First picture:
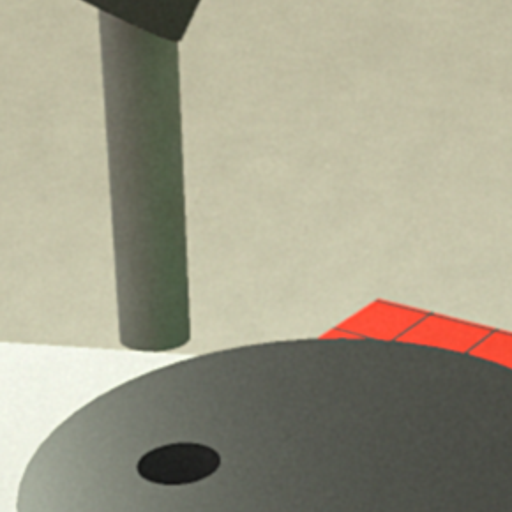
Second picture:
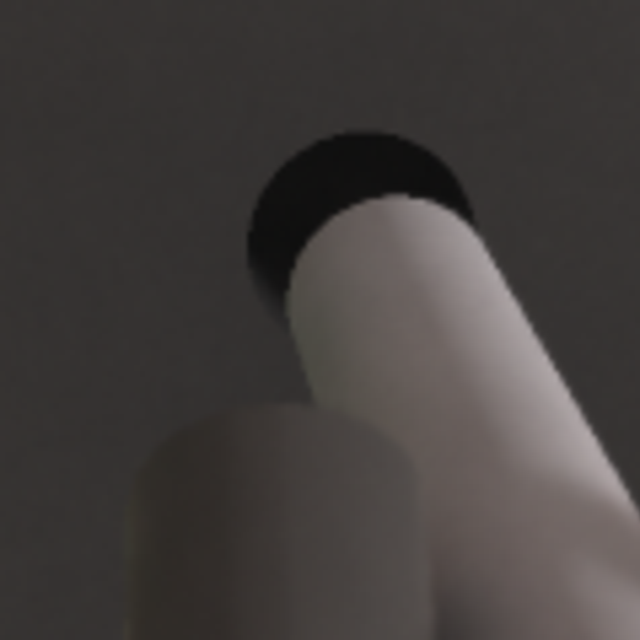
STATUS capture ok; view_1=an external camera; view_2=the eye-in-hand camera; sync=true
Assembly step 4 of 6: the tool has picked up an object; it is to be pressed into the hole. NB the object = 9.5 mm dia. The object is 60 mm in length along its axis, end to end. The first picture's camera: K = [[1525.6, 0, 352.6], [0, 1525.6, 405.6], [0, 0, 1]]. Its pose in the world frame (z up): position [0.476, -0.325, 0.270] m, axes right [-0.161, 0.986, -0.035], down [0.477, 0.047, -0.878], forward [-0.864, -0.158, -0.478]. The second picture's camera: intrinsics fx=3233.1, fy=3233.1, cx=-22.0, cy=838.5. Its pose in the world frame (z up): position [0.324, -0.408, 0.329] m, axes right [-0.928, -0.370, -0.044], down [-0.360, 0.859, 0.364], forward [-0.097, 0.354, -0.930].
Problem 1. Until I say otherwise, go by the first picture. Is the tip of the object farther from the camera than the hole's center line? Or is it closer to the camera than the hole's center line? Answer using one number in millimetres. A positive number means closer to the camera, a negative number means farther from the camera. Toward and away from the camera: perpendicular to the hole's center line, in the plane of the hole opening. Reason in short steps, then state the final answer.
Leading end at [155, 337], hole at [178, 463]
Gap along the axis ≈ 19.6 mm
Pushed straight in, it lands at [168, 464]
Its miss has a component of 0.2 px closer to the camera
Scale that way ≈ 3.62 px/mm
Offset = 0.2 / 3.62 = 0.1 mm
Answer: 0.1

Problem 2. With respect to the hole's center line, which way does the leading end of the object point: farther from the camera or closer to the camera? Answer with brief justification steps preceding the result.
Leading end at [155, 337]
30 mm back along its center line: [143, 115]
If it were straight, that would be at [131, 119]
The difference has a component of 3.5 px farther from the camera
At about 2.46 px/mm, that's 3.5 / 2.46 = 1.4 mm
Its back end leans asin(1.4 / 30) = 3° that way, so its leading end points closer to the camera
Answer: Closer

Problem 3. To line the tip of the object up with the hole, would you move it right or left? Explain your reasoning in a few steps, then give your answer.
Leading end at [155, 337], hole at [178, 463]
Gap along the axis ≈ 19.6 mm
Pushed straight in, it lands at [168, 464]
Its miss has a component of 9.9 px left
Scale that way ≈ 7.24 px/mm
Offset = 9.9 / 7.24 = 1.4 mm
Answer: Right
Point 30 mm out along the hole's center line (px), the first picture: [158, 264]
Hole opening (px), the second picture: [361, 246]
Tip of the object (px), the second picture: [391, 299]
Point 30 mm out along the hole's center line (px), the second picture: [407, 382]
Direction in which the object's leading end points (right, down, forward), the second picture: [0.00, -0.41, 0.91]
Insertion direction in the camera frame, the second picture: [0.04, -0.36, 0.93]
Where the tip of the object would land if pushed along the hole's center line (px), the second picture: [362, 219]

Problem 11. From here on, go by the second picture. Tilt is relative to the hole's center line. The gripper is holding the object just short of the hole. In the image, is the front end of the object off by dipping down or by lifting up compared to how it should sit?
up

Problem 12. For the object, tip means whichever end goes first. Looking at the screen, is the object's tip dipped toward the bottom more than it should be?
No
